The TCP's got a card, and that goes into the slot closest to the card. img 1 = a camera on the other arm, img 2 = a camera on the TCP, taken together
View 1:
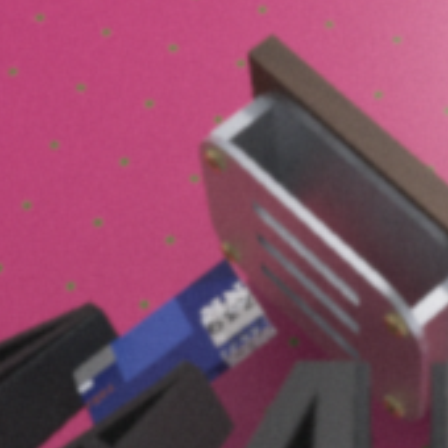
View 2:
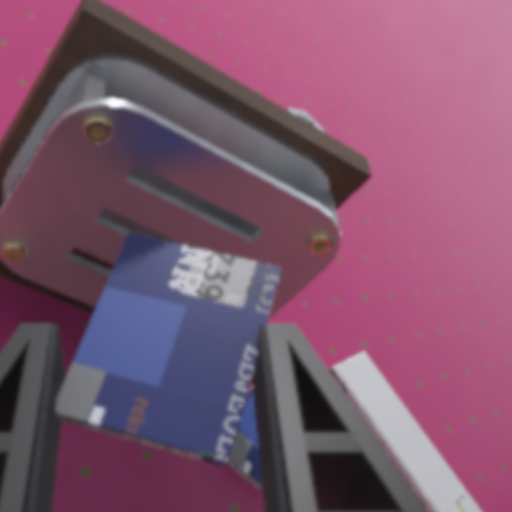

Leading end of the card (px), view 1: x=250, y=293
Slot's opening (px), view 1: x=304, y=251
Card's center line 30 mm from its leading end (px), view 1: x=100, y=406
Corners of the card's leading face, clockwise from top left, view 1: x=225, y=257, x=232, y=265, x=276, y=333, x=269, y=324
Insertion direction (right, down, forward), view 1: [0.71, -0.61, 0.34]
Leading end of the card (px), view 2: x=203, y=253
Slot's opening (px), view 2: x=197, y=205
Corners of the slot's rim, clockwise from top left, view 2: x=136, y=164, x=265, y=230, x=252, y=242, x=124, y=179
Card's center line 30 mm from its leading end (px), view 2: x=142, y=426
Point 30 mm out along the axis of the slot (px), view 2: x=201, y=347
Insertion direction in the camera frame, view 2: [0.01, -0.74, 0.67]
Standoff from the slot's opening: 12 mm
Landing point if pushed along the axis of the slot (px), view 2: x=201, y=202
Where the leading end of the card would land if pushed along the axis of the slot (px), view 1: x=304, y=249

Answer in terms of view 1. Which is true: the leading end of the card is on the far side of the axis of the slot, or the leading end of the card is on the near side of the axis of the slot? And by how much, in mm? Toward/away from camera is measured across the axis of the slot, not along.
Near side, 1 mm

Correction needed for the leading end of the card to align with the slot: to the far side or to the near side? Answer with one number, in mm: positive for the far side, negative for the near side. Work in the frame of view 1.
1

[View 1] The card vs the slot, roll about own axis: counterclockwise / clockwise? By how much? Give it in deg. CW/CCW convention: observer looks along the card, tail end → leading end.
Counterclockwise, 32.2°

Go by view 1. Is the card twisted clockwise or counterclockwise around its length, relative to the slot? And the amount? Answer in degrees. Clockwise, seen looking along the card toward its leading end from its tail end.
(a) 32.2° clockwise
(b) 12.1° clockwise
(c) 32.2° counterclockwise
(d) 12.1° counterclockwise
c

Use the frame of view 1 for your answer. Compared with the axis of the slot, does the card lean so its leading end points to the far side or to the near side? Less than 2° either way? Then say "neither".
Near side

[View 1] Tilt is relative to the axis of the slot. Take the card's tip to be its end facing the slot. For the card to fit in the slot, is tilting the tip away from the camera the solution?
Yes
